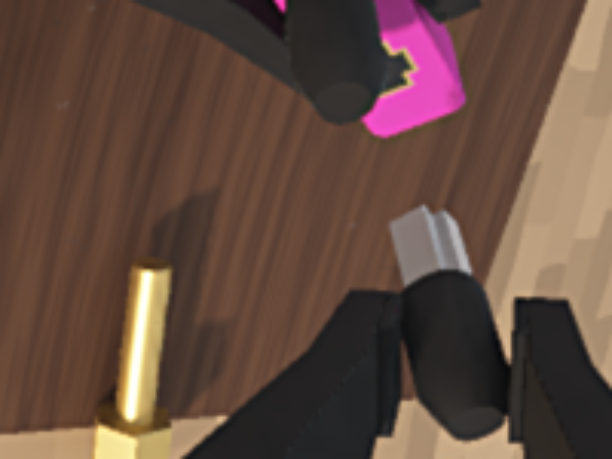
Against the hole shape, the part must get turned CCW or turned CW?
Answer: CW

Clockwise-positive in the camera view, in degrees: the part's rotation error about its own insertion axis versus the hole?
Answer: -6°

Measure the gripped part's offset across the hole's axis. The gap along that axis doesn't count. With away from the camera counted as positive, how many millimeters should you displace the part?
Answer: -8.2 mm

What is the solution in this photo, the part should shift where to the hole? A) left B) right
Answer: A

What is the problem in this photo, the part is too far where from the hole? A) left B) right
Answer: B

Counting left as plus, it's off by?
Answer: -2.3 mm

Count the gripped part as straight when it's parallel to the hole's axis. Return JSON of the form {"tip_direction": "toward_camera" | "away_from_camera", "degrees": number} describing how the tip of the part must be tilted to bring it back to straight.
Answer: {"tip_direction": "toward_camera", "degrees": 7}

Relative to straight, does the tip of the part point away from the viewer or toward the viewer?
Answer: away

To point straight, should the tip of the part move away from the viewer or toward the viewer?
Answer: toward

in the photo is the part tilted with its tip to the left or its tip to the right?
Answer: left

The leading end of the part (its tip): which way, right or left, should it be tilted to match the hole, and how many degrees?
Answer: Right, 3°

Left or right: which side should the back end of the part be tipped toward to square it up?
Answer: Left
